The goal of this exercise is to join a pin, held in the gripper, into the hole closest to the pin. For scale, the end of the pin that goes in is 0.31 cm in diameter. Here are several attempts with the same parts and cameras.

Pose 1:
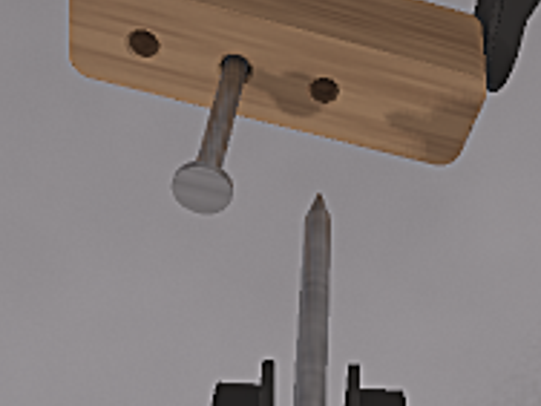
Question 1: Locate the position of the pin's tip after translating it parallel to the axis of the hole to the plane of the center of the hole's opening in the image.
[332, 94]

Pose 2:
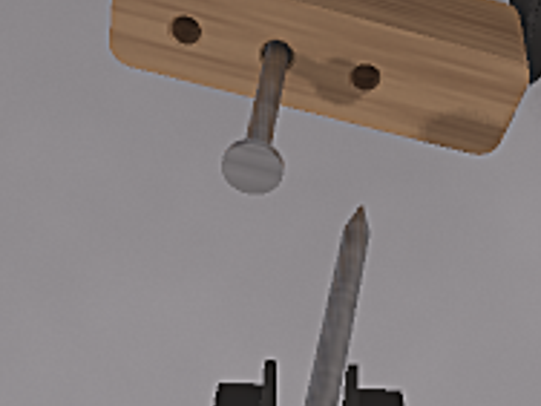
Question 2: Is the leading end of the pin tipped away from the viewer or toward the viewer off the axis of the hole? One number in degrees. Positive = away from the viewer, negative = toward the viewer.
0
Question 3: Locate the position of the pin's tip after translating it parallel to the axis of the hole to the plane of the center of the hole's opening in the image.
[368, 105]

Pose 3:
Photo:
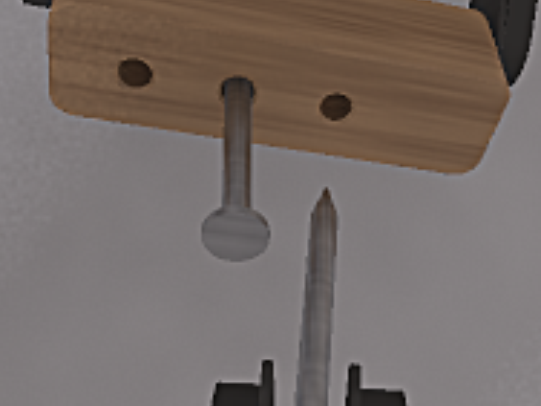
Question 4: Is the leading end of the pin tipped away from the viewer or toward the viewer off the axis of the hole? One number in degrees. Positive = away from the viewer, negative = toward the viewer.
0
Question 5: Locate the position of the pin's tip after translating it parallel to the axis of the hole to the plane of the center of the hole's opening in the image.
[321, 131]

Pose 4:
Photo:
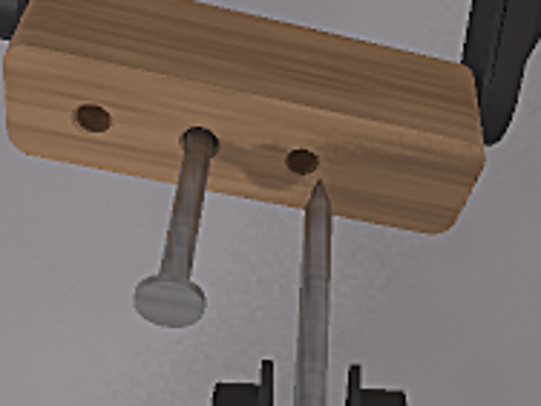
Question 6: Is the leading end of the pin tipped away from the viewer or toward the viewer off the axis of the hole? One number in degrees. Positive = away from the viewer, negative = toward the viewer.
-3
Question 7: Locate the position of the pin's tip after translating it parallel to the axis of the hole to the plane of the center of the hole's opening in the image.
[320, 166]

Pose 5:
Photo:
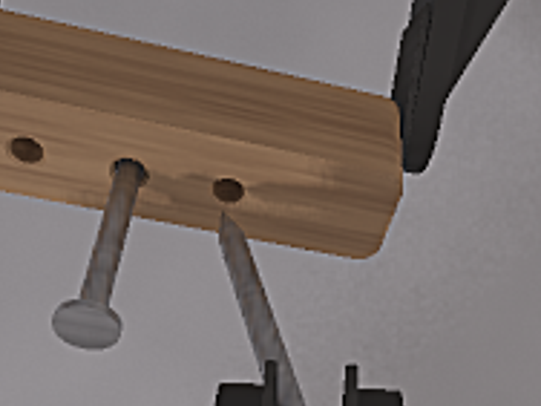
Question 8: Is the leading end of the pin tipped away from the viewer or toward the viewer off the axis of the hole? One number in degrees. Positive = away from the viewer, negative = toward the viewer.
7
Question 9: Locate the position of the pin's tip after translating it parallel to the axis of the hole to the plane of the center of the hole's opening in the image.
[227, 184]

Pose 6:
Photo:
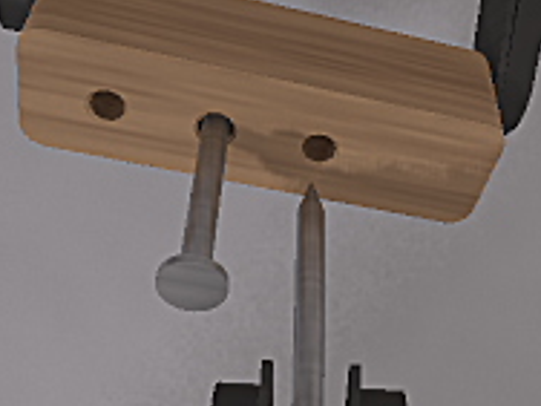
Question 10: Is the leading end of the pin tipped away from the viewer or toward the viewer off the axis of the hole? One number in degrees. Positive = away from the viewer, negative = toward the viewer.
-3
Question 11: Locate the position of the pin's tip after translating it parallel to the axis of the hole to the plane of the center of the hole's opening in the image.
[311, 169]

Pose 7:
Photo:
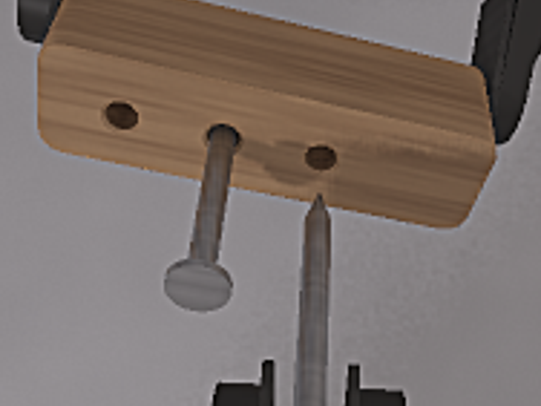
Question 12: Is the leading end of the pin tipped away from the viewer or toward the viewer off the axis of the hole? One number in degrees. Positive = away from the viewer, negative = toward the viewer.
0
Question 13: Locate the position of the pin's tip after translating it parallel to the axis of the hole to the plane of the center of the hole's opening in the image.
[320, 160]
